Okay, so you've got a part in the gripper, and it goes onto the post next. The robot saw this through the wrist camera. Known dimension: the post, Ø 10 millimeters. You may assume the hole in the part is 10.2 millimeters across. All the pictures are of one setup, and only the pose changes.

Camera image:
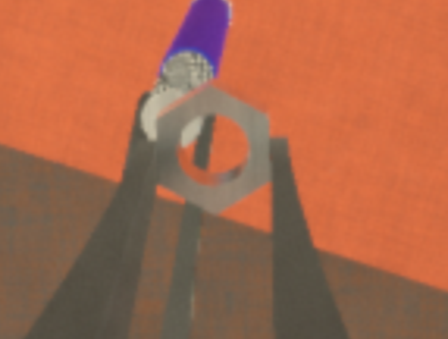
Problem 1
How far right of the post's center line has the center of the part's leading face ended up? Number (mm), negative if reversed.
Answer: 7.5
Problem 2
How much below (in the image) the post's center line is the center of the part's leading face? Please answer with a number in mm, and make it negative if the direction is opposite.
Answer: 0.2
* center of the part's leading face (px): (215, 138)

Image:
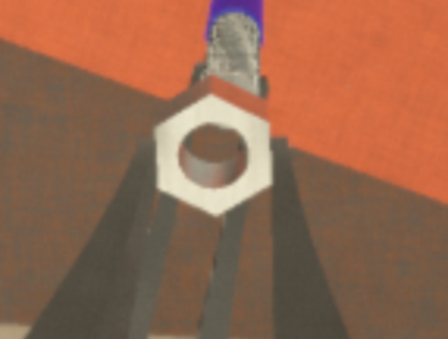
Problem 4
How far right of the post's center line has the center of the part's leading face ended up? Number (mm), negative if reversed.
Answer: -1.8
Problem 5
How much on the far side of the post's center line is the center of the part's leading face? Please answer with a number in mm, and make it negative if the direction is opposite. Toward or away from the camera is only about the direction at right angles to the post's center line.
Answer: 0.8
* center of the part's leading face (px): (214, 131)

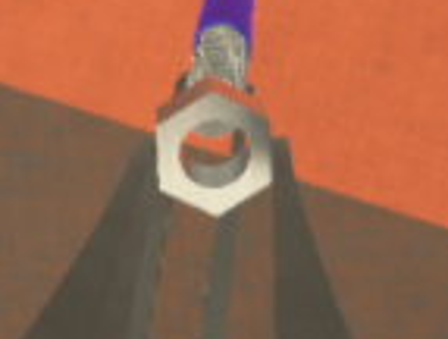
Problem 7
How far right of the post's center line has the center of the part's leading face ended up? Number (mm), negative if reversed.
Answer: 0.3
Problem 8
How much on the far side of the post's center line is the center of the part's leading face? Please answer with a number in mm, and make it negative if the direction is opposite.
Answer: 1.8
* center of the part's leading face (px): (211, 133)

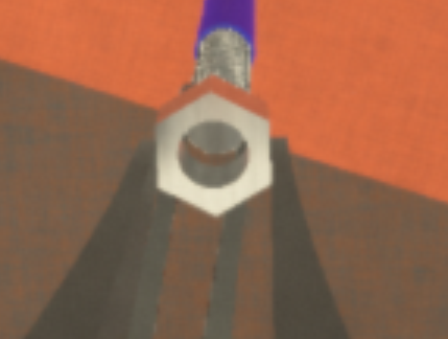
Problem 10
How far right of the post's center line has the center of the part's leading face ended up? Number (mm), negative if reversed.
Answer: 0.0
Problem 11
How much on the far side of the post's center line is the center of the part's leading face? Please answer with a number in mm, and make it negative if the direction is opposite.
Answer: 0.0
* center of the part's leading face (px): (215, 133)

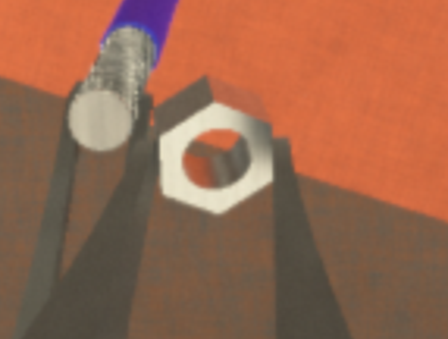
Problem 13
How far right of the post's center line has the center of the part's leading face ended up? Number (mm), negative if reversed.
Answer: 15.7
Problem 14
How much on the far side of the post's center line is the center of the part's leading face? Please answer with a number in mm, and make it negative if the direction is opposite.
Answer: -4.6
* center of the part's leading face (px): (207, 127)

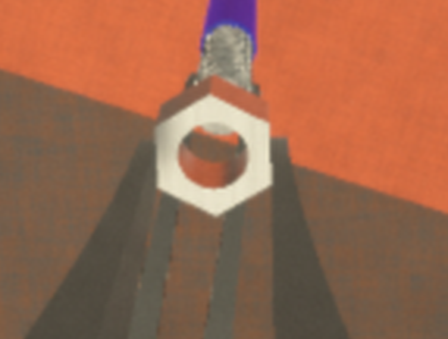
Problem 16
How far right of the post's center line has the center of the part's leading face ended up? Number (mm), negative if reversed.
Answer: -0.4
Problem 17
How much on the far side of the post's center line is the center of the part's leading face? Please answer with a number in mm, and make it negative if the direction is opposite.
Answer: -1.8
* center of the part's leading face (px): (215, 131)

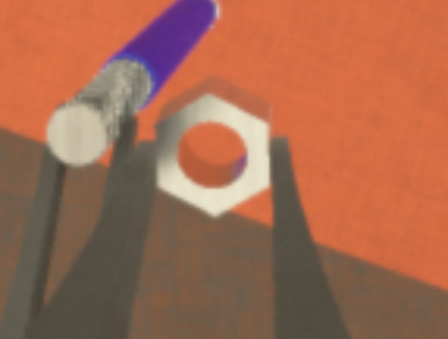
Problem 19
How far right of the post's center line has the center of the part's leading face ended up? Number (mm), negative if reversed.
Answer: 22.4
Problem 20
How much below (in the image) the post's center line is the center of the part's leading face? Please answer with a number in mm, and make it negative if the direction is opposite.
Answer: -2.0
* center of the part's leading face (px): (218, 132)
